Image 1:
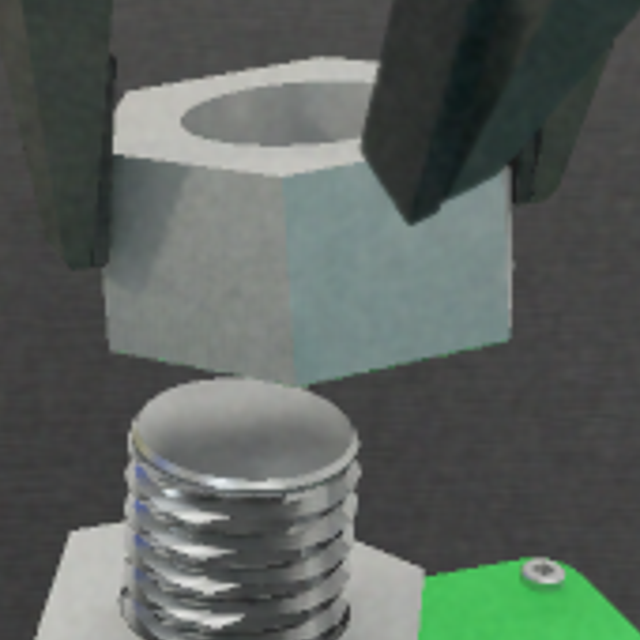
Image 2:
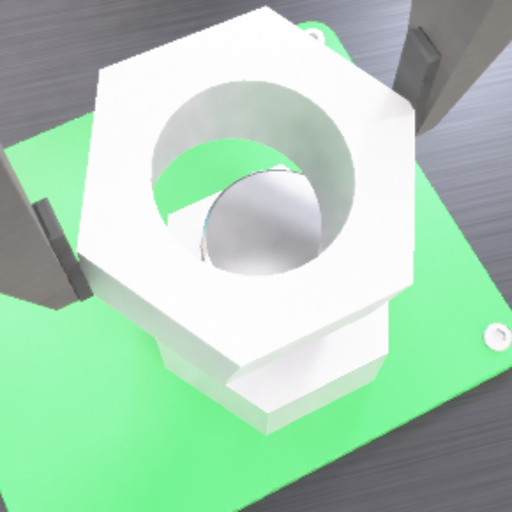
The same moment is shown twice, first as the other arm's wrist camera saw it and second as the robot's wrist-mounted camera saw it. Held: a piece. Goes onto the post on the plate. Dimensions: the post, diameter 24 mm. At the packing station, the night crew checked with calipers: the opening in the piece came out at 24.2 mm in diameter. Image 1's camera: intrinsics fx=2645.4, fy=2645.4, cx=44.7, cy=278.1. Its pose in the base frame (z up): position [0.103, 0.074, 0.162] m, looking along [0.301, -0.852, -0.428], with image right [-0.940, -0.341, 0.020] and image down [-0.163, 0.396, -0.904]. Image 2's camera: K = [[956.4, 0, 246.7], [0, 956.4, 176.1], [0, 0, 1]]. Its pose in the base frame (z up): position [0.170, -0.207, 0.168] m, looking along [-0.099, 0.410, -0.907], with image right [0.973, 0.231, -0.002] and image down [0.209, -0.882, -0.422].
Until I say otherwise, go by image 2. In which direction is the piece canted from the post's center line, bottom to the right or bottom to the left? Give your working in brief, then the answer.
Bottom at (234, 221)
20 mm back along its center line: (253, 175)
If it were straight, that would be at (232, 157)
The difference has a component of 21.7 px to the right
At about 8.49 px/mm, that's 21.7 / 8.49 = 2.6 mm
Its tail end leans asin(2.6 / 20) = 7° that way, so its bottom points to the left
Answer: left
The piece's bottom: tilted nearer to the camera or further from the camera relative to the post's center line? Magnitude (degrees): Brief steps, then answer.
Bottom at (234, 221)
20 mm back along its center line: (253, 175)
If it were straight, that would be at (232, 157)
The difference has a component of 17.0 px nearer to the camera
At about 7.67 px/mm, that's 17.0 / 7.67 = 2.2 mm
Its tail end leans asin(2.2 / 20) = 6° that way, so its bottom points further from the camera
Answer: 6° further
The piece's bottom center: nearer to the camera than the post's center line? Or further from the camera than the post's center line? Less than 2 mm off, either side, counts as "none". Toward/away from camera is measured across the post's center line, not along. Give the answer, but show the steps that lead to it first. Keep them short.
Image 2: bottom at (234, 221), post at (278, 236)
Image 1: bottom at (316, 309), post at (245, 427)
Let g be the gap along the axis, d the offset away from image 2's camera, and s the offset to the right in image 2
s ≈ -6.3 mm
In image 2 it looks 1.6 mm out along the axis: 0.37 g + 0.93 d + 0.06 s = 1.6
In image 1 it looks 12.3 mm out along the axis: 0.88 g - 0.47 d + 0.02 s = 12.3
Solving: g = 12.6 mm, d = -2.9 mm
Answer: nearer
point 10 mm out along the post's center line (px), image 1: (250, 339)
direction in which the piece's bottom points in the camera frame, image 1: [0.09, 0.95, 0.31]
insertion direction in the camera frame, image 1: [-0.02, 0.90, 0.43]
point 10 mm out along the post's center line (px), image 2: (280, 210)
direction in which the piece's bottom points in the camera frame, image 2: [-0.12, 0.31, 0.94]
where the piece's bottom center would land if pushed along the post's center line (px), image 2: (236, 253)
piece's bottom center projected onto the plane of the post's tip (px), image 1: (308, 419)
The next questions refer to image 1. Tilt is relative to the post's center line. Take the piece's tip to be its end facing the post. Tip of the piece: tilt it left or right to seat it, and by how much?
Left by 7°
